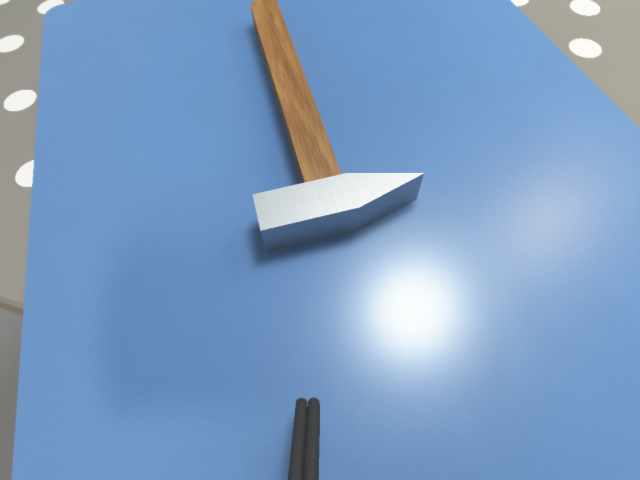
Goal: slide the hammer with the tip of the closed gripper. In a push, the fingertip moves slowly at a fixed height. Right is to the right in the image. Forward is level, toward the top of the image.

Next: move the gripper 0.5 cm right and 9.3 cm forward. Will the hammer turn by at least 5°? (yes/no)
no

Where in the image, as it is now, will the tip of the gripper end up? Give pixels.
[321, 202]
